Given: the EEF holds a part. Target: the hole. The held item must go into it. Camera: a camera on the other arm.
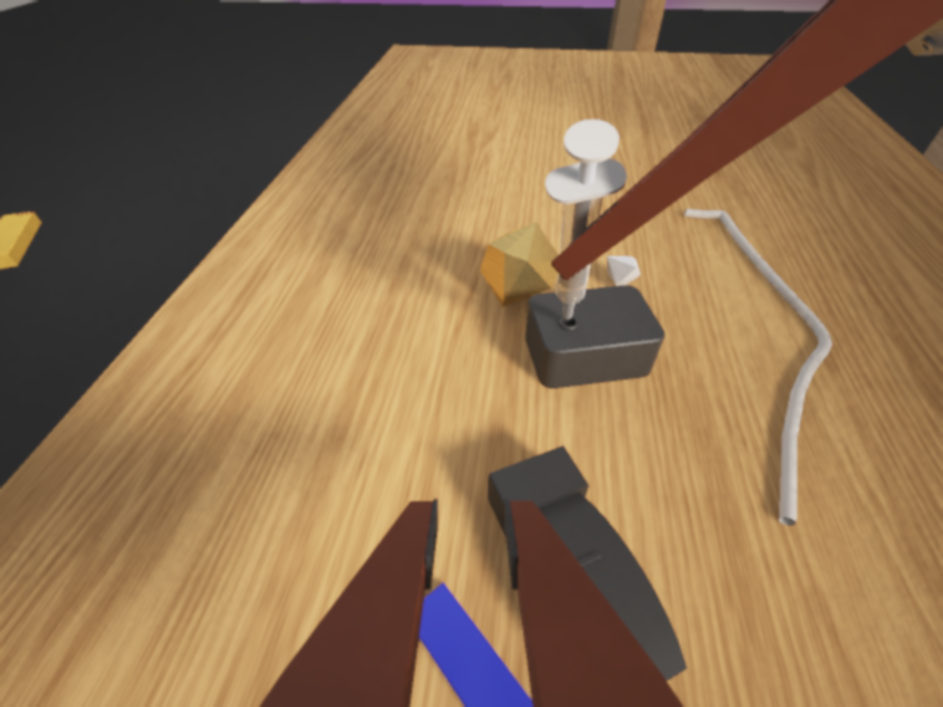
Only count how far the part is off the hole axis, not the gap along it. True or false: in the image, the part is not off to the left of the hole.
False

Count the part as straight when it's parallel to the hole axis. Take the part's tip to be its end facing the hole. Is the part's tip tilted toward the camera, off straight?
No.

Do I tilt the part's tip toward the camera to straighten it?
Yes.

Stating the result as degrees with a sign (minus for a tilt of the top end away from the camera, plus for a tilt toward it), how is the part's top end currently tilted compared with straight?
+20°
